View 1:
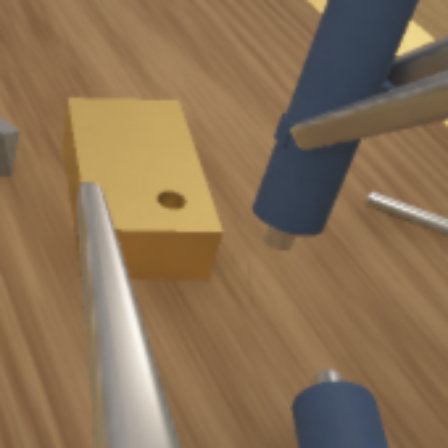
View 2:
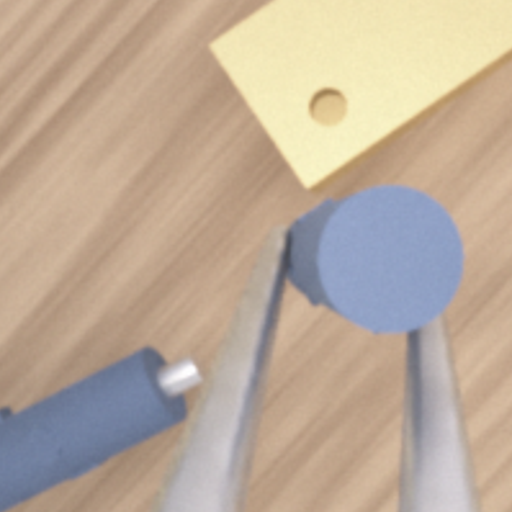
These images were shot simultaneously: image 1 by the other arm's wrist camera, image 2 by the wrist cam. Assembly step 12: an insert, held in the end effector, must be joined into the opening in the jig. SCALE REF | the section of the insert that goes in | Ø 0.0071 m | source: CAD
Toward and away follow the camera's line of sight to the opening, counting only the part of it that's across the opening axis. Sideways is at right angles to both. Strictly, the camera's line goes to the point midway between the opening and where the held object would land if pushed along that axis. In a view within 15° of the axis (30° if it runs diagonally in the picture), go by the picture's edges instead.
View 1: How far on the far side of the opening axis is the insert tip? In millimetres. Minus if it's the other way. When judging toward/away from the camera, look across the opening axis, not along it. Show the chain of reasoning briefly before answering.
Tip at (277, 243), opening at (171, 200)
Gap along the axis ≈ 0.9 mm
Pushed straight in, it lands at (276, 246)
Its miss has a component of 18.3 px toward the camera
Scale that way ≈ 2.29 px/mm
Offset = 18.3 / 2.29 = 8.0 mm
=> -8.0
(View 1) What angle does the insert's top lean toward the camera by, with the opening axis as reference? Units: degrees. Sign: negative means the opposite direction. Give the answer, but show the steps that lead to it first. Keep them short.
If it were straight, the insert would be seen about 52° from end-on
It's seen about 64° from end-on
Its top leans 64 - 52 = 12° away from the camera, so its tip points toward the camera
=> -12
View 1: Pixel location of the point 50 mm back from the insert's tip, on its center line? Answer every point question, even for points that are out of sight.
(347, 63)
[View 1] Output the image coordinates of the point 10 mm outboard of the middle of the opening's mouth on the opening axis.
(178, 171)
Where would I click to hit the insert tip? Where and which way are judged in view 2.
(321, 253)
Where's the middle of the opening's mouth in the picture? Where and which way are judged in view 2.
(328, 107)
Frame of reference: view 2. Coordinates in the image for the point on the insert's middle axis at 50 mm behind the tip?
(361, 257)
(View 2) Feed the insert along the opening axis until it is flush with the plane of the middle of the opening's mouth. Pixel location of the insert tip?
(322, 253)
